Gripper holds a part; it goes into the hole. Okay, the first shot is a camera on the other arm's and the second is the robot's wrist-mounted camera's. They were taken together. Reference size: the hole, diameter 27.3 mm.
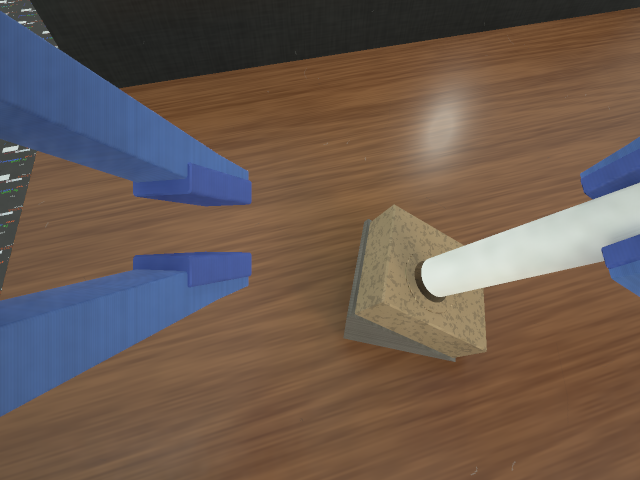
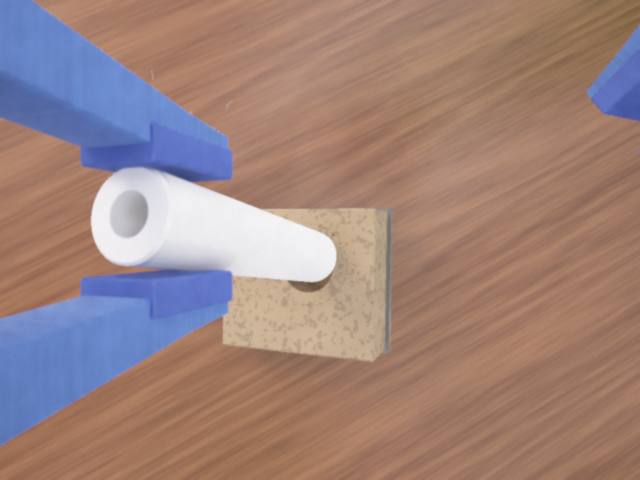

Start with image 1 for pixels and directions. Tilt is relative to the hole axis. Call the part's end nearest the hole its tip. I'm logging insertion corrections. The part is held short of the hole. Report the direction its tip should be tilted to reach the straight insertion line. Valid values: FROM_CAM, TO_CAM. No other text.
TO_CAM

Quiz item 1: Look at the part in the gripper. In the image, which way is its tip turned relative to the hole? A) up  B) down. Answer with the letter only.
A

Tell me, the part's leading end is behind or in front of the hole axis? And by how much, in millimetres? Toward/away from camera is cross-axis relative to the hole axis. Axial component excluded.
8.5 mm in front

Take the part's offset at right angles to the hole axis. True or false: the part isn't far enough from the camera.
True

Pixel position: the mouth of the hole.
[431, 281]

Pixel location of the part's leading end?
[436, 277]

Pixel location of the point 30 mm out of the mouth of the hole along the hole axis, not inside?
[470, 264]

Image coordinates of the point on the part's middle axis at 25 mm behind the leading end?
[471, 266]

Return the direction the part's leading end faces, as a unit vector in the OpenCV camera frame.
[-0.46, 0.30, 0.84]

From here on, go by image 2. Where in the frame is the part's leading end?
[312, 256]

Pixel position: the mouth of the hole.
[307, 265]

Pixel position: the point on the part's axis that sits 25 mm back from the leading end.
[290, 251]

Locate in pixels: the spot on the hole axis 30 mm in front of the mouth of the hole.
[281, 268]

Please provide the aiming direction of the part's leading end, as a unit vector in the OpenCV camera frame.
[0.35, 0.12, 0.93]

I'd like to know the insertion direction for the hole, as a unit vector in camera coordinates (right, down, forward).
[0.34, 0.00, 0.94]

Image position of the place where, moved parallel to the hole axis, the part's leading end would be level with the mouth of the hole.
[321, 255]

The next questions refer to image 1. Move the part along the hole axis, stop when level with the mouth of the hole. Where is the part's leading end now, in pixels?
[422, 283]
